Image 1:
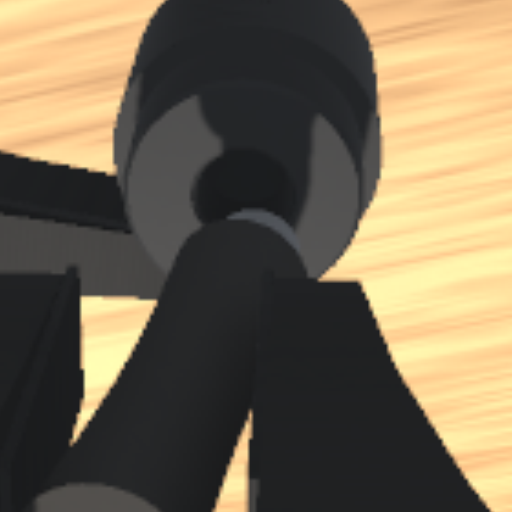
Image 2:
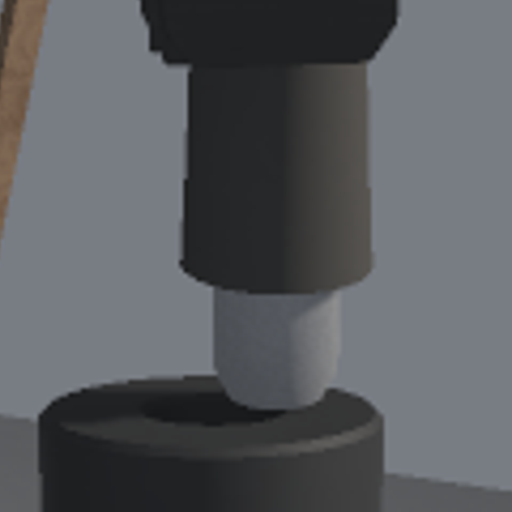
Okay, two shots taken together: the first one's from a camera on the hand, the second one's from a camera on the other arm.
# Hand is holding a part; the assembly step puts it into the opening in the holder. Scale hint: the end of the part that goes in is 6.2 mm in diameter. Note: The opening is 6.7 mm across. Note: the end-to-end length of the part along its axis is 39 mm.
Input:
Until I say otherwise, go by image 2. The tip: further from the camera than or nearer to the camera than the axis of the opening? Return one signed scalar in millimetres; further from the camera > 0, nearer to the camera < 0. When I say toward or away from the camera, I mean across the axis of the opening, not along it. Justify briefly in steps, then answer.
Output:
Image 2: tip at x=275, y=391, opening at x=212, y=408
Image 1: tip at x=260, y=242, opening at x=243, y=196
Let g be the gap along the axis, d the offset away from image 2's camera, and s the offset to the right in image 2
s ≈ 3.1 mm
In image 2 it looks 0.9 mm out along the axis: 0.98 g + 0.22 d = 0.9
In image 1 it looks 1.6 mm across the axis (right is positive): 1.0 d = 1.6
Solving: g = 0.6 mm, d = 1.6 mm
Answer: 1.6

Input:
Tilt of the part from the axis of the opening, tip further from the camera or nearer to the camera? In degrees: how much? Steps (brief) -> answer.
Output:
If it were straight, the part would be seen about 78° from end-on
It's seen about 68° from end-on
Its back end leans 78 - 68 = 10° nearer to the camera, so its tip points further from the camera
Answer: Further, 10°

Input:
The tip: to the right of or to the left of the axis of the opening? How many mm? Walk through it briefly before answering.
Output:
Tip at x=275, y=391, opening at x=212, y=408
Gap along the axis ≈ 0.6 mm
Pushed straight in, it lands at x=275, y=402
Its miss has a component of 63.2 px to the right
Scale that way ≈ 20.18 px/mm
Offset = 63.2 / 20.18 = 3.1 mm
Answer: Right, 3.1 mm
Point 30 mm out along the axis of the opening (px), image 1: x=219, y=421
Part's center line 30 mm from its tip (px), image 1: x=149, y=466
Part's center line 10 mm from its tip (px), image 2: x=277, y=194
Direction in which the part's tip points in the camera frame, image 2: [-0.04, 0.88, 0.48]
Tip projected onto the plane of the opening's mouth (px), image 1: x=261, y=239
